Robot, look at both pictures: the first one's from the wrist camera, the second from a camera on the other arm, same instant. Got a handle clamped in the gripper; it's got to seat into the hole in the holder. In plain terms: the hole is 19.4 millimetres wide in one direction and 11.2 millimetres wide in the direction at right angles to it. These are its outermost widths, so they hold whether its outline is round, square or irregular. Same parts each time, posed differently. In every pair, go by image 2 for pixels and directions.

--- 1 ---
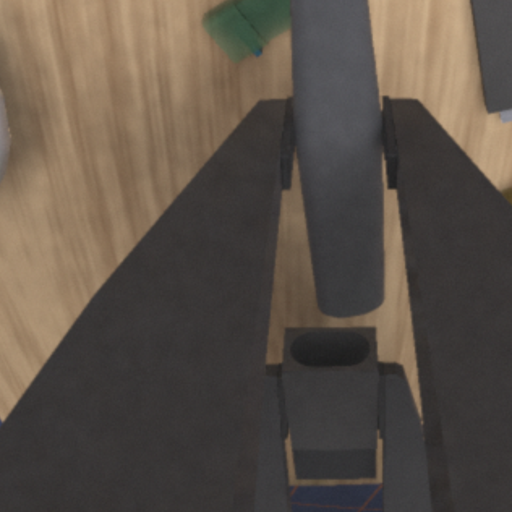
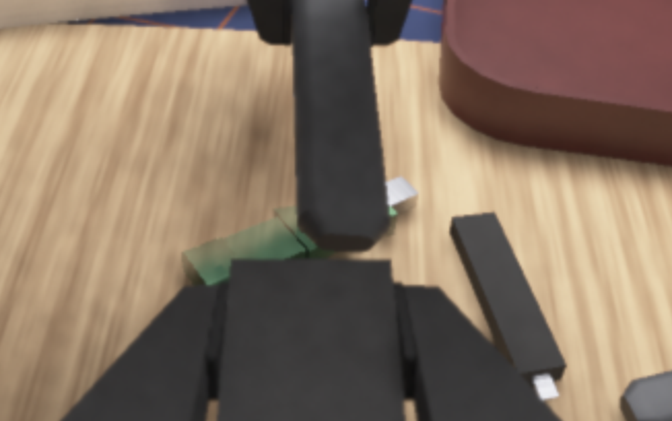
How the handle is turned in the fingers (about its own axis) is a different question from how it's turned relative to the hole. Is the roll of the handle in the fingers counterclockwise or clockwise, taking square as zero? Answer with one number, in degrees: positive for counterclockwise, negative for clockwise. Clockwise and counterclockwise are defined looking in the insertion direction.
+9
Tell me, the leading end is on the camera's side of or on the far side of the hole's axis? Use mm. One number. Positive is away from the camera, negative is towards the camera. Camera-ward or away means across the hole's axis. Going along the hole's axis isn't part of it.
+1.5
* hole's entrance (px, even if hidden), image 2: (311, 294)

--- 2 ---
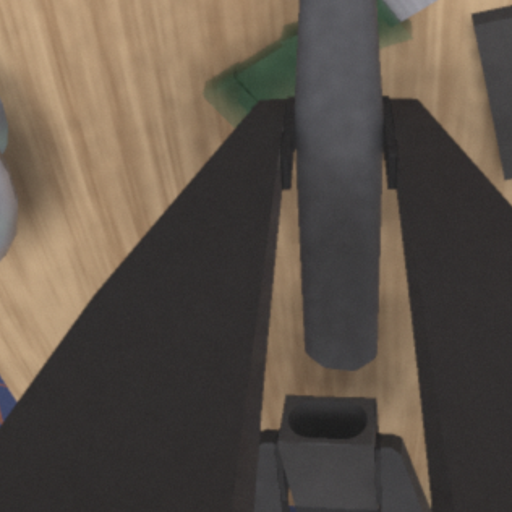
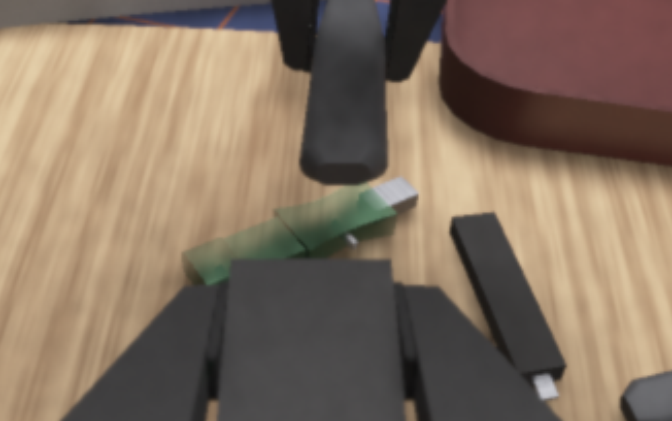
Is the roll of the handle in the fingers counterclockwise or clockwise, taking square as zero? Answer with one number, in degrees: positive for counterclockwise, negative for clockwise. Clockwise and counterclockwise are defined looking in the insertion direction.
-9
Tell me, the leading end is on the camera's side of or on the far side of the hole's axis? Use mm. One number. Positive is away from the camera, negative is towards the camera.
-2.0
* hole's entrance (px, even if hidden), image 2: (311, 294)

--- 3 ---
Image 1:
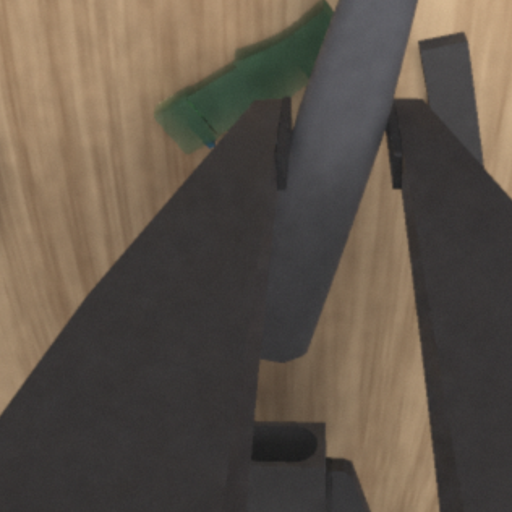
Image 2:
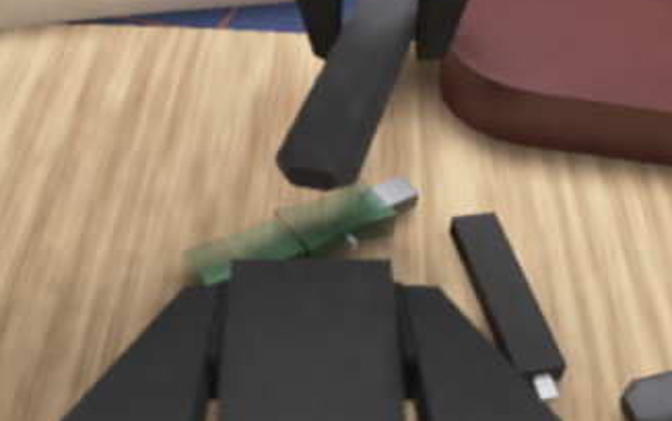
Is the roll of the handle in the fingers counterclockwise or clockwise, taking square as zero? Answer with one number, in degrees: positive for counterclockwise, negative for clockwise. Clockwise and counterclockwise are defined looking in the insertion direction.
0
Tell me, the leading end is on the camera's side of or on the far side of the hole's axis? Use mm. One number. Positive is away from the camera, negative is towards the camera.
+1.9
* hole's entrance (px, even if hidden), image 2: (311, 294)

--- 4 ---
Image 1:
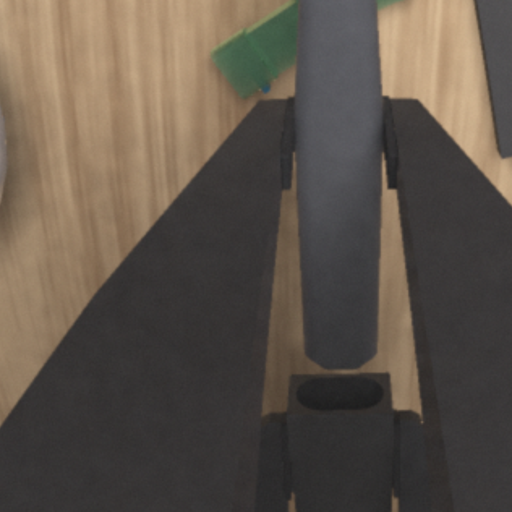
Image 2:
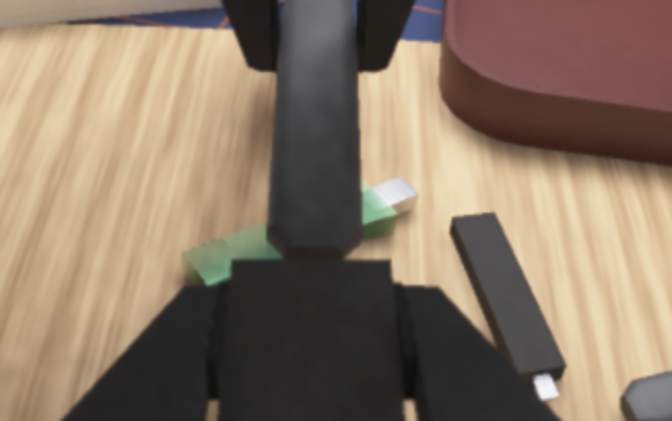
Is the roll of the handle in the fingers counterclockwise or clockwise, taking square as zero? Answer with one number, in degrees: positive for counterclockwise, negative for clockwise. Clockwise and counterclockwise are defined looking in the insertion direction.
0
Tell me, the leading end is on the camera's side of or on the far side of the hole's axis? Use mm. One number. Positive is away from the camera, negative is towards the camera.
+0.2
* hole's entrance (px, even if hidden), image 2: (311, 294)

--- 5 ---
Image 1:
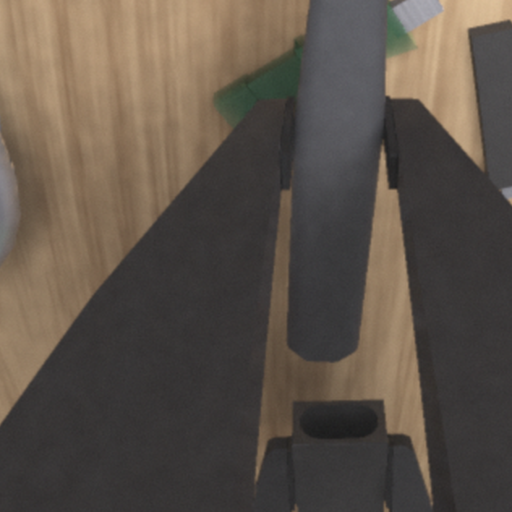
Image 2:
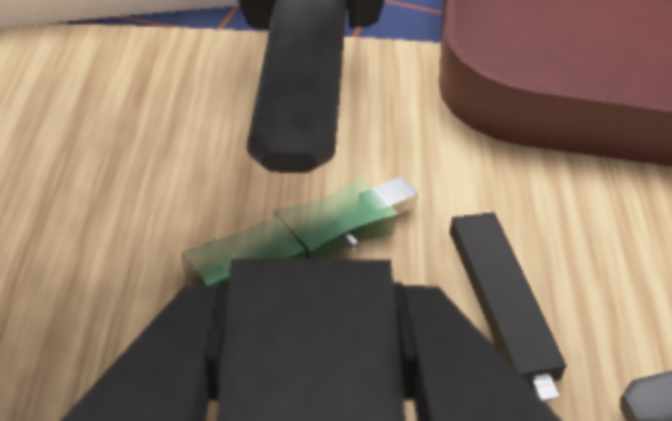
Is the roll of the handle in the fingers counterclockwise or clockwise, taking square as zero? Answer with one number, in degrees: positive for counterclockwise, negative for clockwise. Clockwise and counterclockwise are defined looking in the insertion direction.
0
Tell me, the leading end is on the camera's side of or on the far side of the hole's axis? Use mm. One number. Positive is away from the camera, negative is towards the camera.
-3.6
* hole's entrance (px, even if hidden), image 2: (311, 294)

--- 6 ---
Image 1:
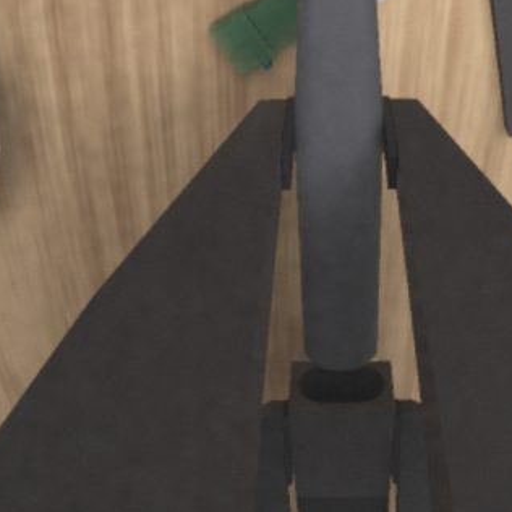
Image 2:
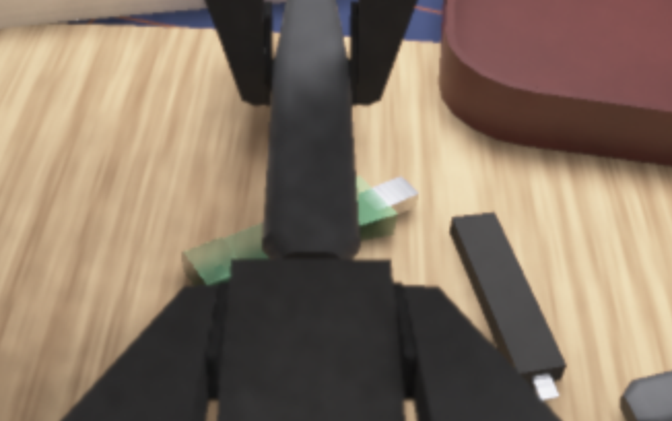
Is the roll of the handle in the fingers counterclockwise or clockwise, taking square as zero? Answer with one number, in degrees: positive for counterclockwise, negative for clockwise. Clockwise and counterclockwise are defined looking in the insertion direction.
0
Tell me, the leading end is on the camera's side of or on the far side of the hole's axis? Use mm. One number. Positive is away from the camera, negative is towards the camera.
0.0
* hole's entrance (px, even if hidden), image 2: (311, 294)
